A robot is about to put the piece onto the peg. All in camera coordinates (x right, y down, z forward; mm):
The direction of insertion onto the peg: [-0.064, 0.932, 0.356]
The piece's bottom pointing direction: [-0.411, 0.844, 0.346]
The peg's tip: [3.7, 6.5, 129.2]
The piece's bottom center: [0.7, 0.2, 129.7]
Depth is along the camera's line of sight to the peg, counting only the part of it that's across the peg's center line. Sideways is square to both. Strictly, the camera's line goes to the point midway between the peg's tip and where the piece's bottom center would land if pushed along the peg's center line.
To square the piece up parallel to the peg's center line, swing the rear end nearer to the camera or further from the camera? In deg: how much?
0°
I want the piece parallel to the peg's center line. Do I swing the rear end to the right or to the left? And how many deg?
21° left
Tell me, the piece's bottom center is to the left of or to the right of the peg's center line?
Left
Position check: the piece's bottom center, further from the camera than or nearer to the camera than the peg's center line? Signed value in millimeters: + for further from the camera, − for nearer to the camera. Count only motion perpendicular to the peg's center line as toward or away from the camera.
2.5
